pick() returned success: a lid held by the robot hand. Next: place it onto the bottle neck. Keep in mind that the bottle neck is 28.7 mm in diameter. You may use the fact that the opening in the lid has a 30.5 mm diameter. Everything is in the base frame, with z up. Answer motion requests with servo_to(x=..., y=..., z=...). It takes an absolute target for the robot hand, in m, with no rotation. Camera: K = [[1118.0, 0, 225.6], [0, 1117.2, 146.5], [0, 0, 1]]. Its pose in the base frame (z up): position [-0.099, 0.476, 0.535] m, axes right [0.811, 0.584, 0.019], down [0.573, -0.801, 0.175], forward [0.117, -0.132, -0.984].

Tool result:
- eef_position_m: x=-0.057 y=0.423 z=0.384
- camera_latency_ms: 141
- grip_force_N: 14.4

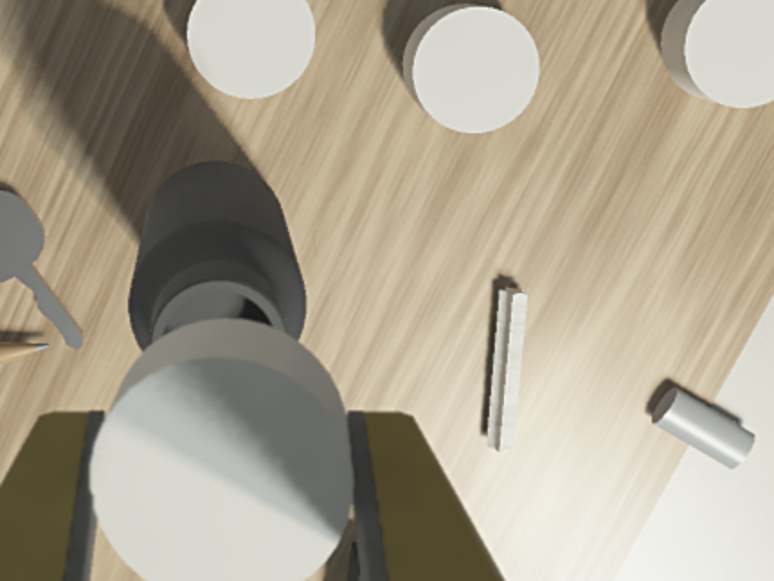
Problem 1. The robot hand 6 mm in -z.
servo_to(x=-0.057, y=0.423, z=0.378)
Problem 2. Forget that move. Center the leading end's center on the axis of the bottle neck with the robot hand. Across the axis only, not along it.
servo_to(x=-0.051, y=0.413, z=0.384)
